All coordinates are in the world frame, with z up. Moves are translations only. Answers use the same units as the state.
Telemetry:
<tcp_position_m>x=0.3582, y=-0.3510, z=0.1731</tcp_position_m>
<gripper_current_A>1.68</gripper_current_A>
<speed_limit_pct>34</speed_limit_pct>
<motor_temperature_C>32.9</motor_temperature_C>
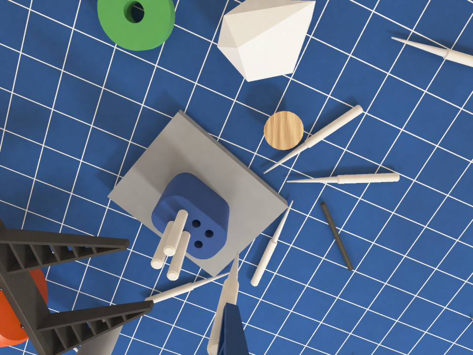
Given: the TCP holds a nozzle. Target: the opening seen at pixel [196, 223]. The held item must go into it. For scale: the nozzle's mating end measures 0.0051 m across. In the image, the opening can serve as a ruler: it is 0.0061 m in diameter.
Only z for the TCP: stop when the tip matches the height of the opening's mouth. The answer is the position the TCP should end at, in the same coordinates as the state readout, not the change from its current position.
x=0.3582, y=-0.3510, z=0.1245
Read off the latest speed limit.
34%
